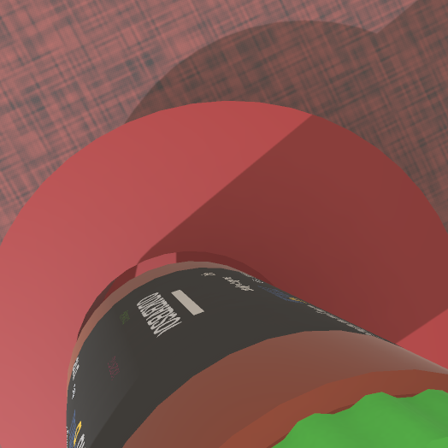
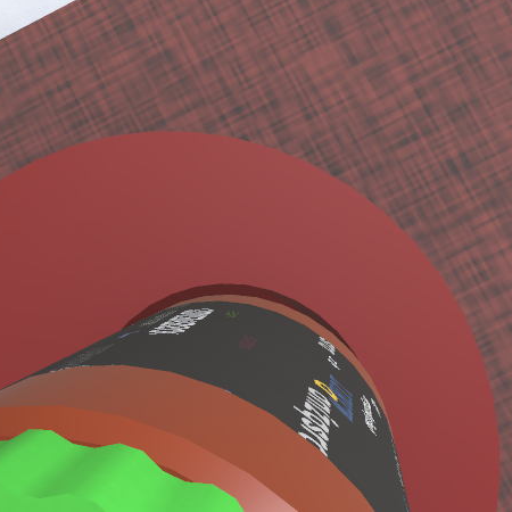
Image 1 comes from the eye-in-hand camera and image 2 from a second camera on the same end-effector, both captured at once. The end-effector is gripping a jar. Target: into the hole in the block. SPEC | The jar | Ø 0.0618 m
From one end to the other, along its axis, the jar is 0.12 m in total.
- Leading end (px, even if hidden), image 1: [189, 372]
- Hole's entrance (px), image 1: [191, 361]
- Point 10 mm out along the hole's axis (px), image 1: [188, 373]
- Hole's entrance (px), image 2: [228, 430]
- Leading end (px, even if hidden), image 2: [233, 441]
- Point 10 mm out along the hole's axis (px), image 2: [235, 441]
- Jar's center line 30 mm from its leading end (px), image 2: [211, 487]
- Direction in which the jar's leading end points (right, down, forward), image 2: [0.34, 0.02, 0.94]
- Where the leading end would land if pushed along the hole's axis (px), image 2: [228, 431]
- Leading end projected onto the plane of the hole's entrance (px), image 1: [192, 361]
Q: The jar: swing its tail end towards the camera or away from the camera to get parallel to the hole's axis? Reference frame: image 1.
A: Away
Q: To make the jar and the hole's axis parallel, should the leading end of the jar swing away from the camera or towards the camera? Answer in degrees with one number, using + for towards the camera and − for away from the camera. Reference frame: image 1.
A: 5.7
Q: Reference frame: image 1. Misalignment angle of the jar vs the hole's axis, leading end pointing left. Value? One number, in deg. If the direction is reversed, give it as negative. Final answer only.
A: 14.4
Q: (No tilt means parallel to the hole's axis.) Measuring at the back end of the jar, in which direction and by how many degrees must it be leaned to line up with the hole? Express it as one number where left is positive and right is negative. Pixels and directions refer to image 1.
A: +14.4°
